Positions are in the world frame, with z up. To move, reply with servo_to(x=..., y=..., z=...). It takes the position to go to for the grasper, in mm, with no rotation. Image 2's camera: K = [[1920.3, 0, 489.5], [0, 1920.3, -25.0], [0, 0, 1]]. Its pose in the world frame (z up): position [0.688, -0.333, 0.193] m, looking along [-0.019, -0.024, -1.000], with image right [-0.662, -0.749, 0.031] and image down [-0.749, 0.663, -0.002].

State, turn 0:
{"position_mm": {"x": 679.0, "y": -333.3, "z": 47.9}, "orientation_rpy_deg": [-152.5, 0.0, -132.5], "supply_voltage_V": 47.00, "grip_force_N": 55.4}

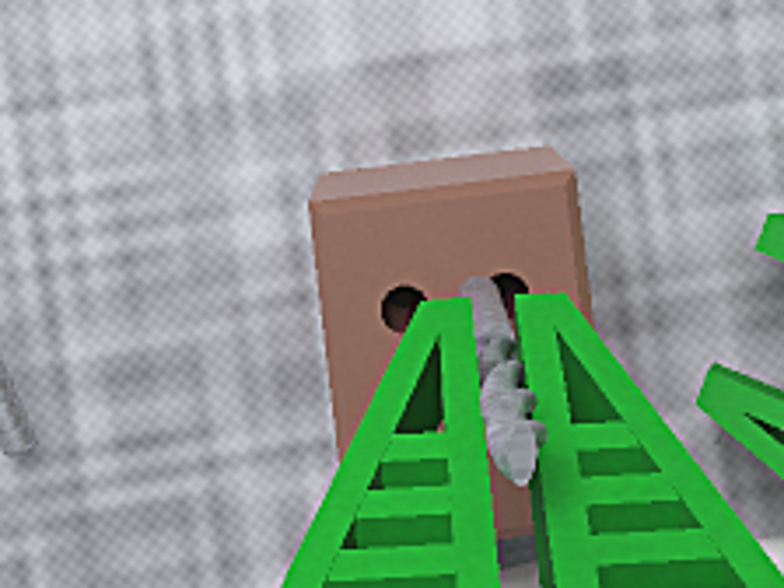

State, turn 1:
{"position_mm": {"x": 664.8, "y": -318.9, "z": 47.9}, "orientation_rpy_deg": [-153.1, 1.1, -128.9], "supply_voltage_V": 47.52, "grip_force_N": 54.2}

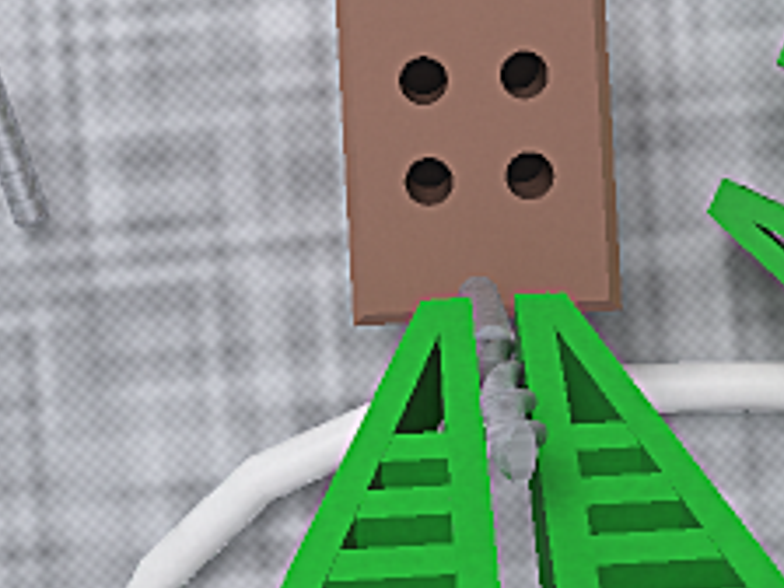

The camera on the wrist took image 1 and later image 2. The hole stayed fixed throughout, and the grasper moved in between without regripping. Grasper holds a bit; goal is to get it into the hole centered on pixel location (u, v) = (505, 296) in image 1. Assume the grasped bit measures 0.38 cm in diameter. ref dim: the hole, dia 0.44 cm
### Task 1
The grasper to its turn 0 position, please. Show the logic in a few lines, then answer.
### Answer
Now at {"x": 664.8, "y": -318.9, "z": 47.9}
Move by {"x": 14.2, "y": -14.4, "z": 0.0}
x: 664.8 + 14.2 = 679.0
y: -318.9 - 14.4 = -333.3
z: 47.9 + 0.0 = 47.9
=> servo_to(x=679.0, y=-333.3, z=47.9)
